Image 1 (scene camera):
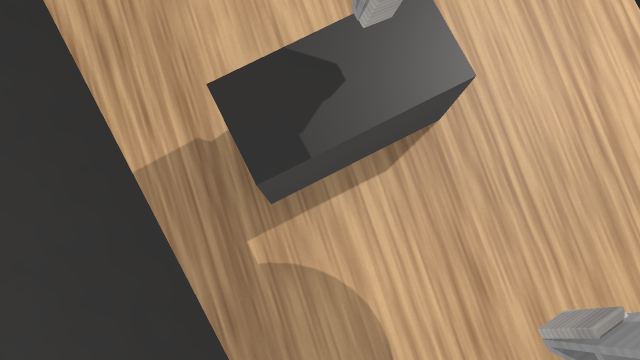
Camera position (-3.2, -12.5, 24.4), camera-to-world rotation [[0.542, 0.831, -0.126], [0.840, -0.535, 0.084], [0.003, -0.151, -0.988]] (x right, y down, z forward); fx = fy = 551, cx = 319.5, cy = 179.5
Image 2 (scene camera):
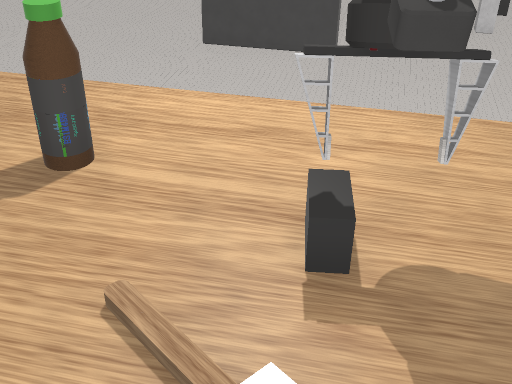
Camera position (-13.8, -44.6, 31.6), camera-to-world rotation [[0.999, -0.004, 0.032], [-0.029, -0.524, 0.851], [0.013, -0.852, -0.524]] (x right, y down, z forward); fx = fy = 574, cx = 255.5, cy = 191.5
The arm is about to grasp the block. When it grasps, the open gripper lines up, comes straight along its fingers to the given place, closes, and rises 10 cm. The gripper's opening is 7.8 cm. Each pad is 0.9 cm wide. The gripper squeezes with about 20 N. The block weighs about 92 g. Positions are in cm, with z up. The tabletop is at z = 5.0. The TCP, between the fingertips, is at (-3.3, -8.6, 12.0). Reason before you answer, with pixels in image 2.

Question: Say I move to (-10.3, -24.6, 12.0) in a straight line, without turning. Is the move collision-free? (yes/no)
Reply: Path of the gripper's tip: (384, 160) to (312, 320)
Height above the table: 7.0 cm to 7.0 cm
Nothing is in the way.
Answer: yes
